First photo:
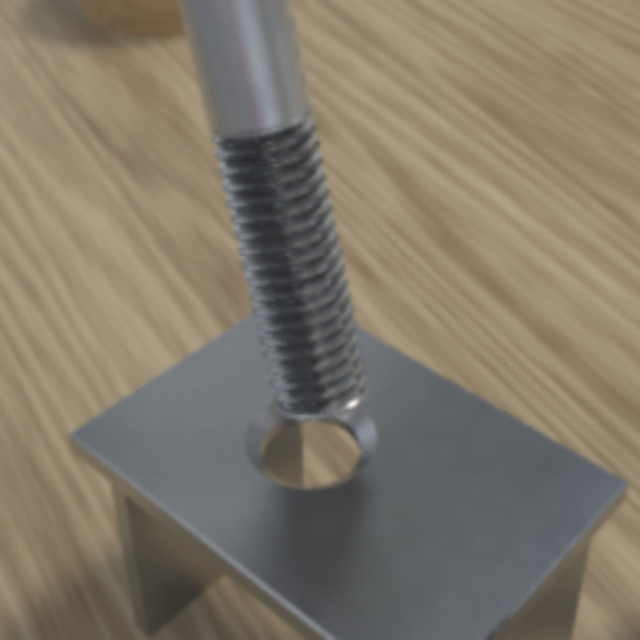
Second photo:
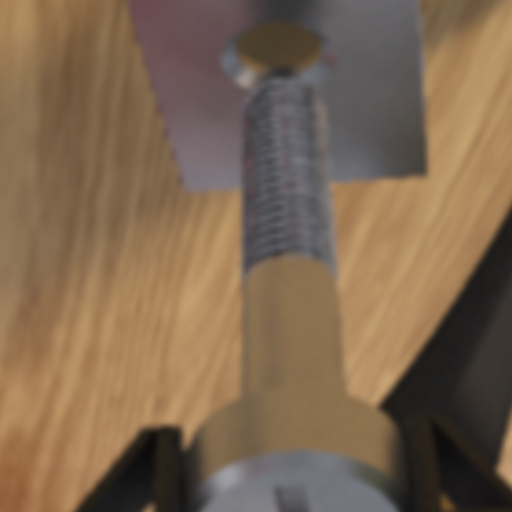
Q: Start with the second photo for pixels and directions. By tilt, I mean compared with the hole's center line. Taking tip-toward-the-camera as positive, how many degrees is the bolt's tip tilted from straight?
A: -17.1 degrees

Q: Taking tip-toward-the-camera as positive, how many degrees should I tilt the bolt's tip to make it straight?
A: 17.1 degrees

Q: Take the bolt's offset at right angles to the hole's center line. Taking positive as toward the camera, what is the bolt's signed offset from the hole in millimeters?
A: -1.7 mm

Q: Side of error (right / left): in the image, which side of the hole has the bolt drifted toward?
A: Right

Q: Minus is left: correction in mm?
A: -0.7 mm
